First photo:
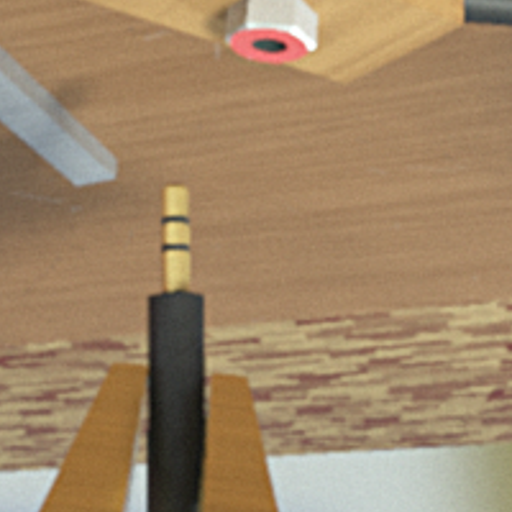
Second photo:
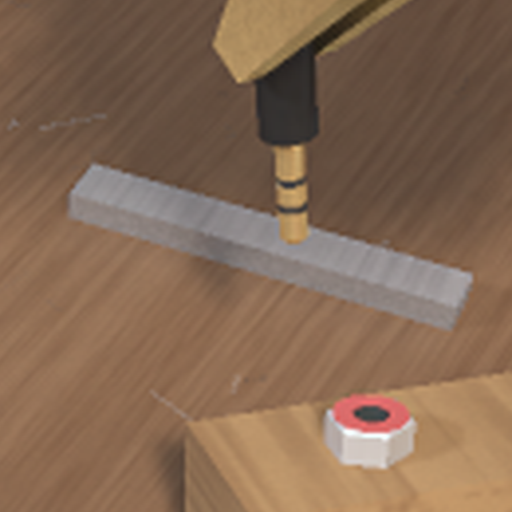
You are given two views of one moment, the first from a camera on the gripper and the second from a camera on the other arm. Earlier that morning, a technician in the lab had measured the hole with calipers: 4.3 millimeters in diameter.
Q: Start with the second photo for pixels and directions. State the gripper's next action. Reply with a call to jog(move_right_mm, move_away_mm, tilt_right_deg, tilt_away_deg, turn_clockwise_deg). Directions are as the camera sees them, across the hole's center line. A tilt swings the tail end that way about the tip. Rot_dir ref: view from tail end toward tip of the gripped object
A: jog(10.5, -21.4, 5, 5, 0)

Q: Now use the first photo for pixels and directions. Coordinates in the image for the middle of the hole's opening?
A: (269, 45)

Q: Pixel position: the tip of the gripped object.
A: (174, 186)

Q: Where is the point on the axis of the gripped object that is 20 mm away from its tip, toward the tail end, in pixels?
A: (176, 346)

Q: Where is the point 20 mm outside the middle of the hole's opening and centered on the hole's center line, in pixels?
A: (254, 217)

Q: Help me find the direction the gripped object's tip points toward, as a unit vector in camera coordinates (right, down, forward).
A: [-0.03, -0.92, 0.40]

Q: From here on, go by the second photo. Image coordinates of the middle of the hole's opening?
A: (371, 414)

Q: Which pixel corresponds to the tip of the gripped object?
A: (294, 238)

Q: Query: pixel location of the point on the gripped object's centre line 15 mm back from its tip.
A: (288, 124)

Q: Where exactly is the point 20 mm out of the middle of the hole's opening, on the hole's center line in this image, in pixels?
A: (384, 254)

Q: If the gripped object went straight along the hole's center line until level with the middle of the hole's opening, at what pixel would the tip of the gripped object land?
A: (289, 324)

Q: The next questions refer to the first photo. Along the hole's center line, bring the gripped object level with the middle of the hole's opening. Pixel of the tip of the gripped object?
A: (185, 104)

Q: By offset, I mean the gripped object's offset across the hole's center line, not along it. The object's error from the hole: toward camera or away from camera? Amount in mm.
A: Away from camera, 21.8 mm.

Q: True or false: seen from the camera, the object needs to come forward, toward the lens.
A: True

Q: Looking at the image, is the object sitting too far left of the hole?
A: Yes
